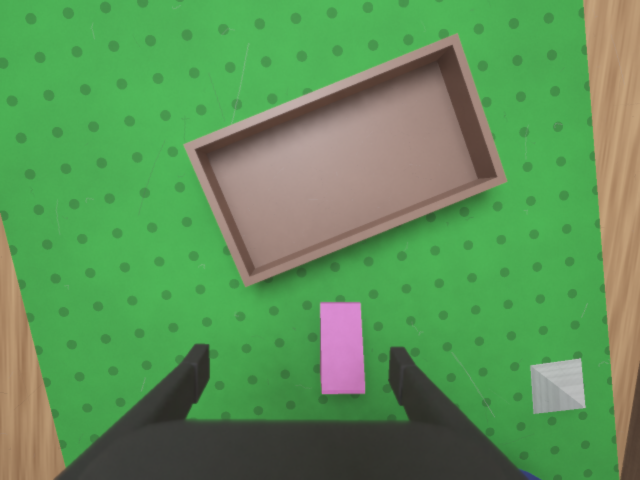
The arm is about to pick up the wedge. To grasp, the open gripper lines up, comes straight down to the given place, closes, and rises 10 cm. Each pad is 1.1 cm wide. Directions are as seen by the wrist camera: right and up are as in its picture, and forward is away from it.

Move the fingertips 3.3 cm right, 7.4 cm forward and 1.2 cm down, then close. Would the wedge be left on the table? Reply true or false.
false
